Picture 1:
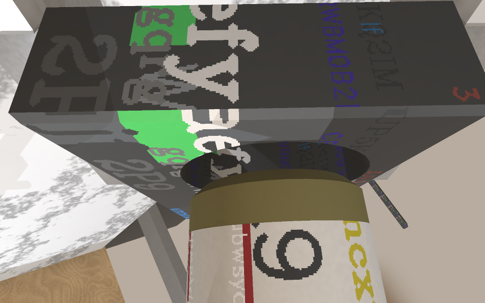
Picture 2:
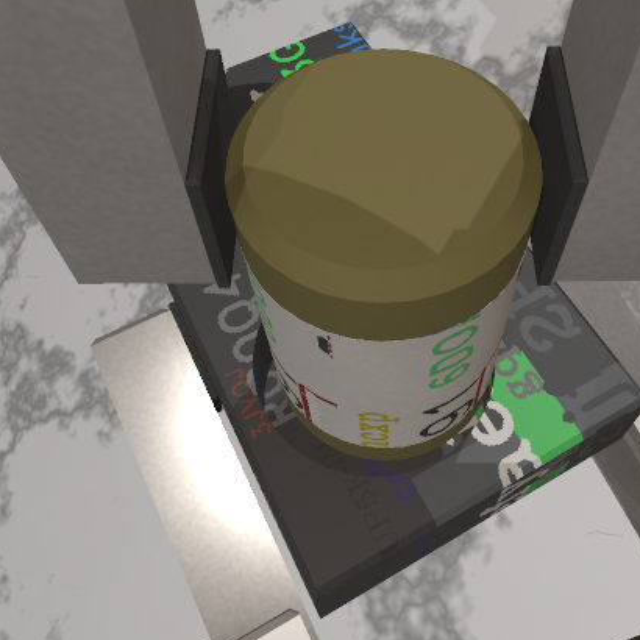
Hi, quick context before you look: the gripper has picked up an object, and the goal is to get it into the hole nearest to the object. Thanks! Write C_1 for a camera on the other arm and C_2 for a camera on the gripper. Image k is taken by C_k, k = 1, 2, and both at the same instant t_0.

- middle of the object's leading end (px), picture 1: (272, 190)
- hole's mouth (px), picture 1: (271, 177)
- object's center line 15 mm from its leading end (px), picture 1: (280, 280)
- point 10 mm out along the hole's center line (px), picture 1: (275, 229)
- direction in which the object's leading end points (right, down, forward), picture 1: [-0.04, -0.93, 0.37]
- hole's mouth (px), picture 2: (373, 354)
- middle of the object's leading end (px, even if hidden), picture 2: (384, 359)
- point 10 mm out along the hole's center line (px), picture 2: (373, 323)
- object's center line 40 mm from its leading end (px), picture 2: (382, 198)
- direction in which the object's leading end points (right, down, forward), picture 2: [0.03, 0.57, 0.82]
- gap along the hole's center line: 3.2 mm
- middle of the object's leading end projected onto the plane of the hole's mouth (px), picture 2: (384, 368)
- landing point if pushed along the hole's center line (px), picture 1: (271, 173)

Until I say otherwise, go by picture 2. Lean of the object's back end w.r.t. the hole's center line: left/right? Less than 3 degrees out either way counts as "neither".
neither

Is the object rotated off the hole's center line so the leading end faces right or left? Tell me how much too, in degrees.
right, 1 degree

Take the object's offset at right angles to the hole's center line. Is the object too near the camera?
Yes

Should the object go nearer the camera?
No

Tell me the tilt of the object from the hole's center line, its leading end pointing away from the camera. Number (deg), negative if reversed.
+1

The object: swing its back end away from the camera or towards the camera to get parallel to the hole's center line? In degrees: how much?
away, 1 degree

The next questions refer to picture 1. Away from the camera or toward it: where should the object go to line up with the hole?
Away from it

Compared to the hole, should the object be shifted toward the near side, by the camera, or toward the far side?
Toward the far side, 2.7 mm.
